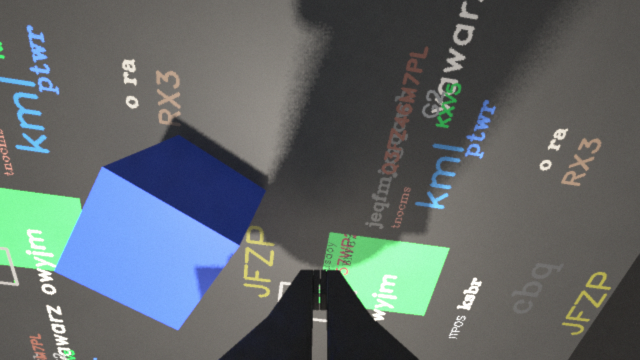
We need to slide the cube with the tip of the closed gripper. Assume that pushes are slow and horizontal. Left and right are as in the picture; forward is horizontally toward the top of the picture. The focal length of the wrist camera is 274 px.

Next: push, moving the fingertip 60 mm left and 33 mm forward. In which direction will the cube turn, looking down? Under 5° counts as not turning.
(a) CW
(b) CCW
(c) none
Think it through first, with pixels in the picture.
The push goes from (320, 276) to (162, 205).
In the picture, it goes mostly left.
The center of mass is at (178, 223). Projected to the push's height, it's at (168, 234).
The push's line passes above the center of mass.
Pushing left, above the center of mass, turns it counterclockwise.
Answer: b

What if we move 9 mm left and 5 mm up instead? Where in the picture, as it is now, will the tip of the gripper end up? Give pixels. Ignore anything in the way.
(297, 284)

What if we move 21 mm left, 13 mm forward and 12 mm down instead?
(272, 234)

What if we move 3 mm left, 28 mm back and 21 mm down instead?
(314, 291)
